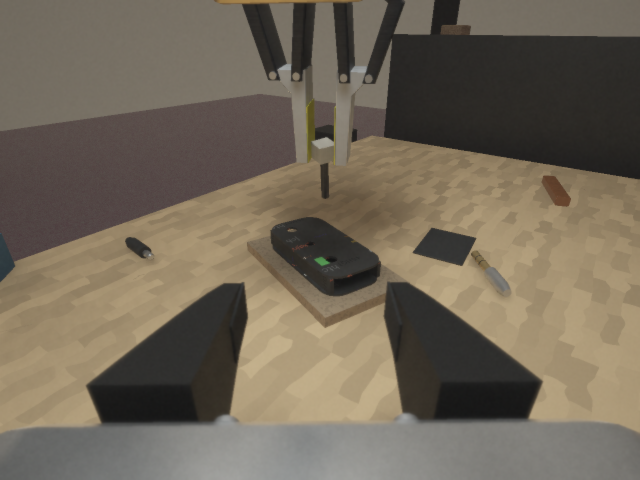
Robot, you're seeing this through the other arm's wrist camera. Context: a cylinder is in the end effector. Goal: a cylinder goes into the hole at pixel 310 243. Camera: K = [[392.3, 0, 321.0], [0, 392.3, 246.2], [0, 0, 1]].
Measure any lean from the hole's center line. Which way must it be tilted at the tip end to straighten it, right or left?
left

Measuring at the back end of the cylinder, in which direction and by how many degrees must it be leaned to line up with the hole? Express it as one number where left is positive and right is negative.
-3°

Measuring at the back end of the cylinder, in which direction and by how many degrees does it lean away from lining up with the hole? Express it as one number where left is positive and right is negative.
+3°

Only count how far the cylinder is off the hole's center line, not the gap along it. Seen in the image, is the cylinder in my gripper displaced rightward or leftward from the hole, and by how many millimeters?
Rightward, 11.3 mm

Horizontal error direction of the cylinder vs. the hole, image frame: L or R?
R

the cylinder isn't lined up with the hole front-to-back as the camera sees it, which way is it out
back, away from the camera

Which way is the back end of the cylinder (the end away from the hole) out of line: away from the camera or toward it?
Toward it
